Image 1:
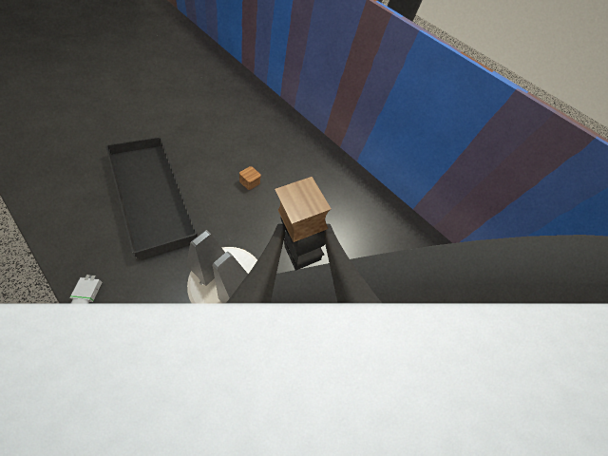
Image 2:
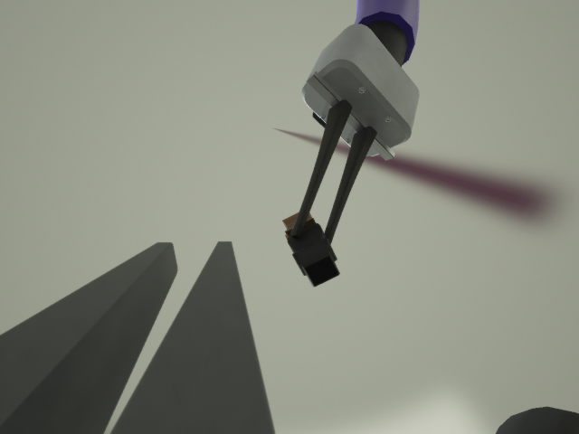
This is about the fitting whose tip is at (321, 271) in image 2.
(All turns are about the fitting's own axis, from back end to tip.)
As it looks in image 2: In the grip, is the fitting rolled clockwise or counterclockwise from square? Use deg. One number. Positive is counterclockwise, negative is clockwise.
-24
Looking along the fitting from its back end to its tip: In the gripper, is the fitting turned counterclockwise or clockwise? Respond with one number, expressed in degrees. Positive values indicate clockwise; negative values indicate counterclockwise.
-24
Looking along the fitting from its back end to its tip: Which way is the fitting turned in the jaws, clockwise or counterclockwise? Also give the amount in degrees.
counterclockwise, 24°
